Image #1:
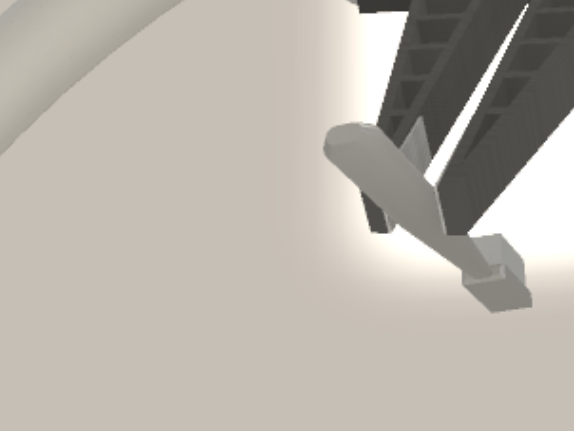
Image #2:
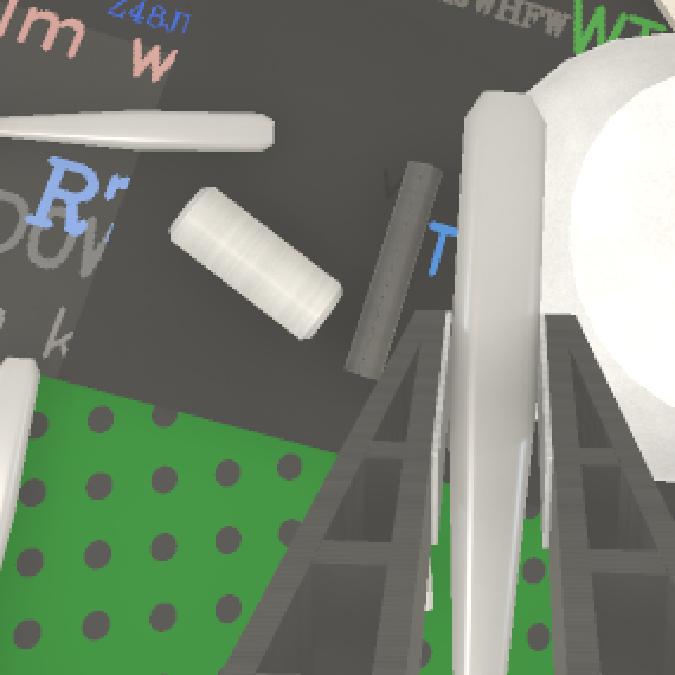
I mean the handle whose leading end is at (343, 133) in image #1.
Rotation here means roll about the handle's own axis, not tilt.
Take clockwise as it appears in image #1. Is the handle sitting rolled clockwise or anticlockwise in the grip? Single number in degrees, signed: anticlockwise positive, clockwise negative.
12

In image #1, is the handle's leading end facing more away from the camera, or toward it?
toward
